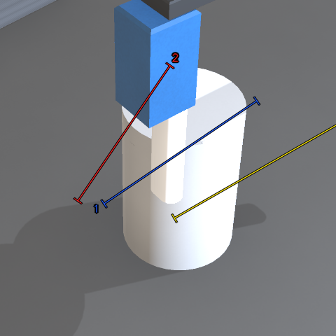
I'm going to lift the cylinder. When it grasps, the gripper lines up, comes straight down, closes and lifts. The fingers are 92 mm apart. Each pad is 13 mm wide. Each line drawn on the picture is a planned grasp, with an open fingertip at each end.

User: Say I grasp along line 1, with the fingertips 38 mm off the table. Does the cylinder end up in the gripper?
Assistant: Yes.
